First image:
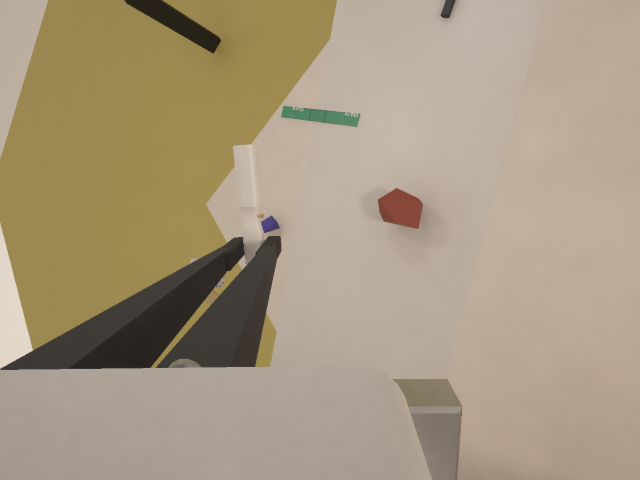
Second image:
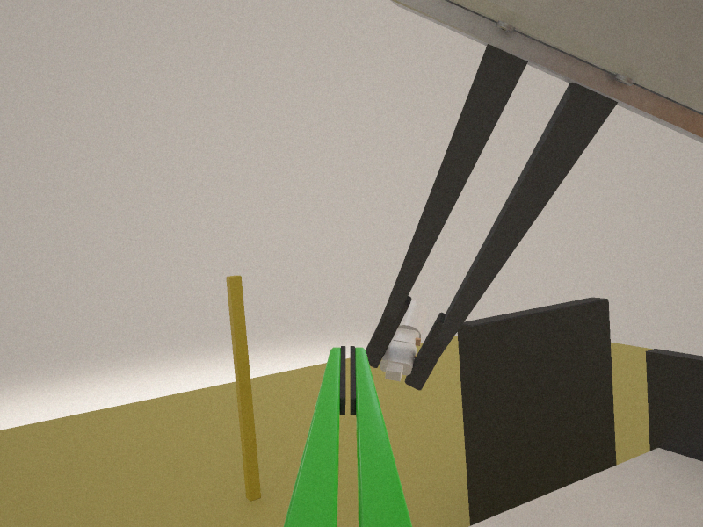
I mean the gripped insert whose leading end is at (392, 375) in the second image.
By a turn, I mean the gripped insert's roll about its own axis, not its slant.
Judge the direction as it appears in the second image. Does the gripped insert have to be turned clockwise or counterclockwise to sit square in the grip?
clockwise

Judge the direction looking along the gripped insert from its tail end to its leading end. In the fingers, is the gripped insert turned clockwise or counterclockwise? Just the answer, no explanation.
clockwise

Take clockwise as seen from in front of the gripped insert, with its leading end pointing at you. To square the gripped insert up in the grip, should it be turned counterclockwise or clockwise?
clockwise

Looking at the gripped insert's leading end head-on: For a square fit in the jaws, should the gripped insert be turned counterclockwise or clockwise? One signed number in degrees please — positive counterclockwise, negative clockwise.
-19
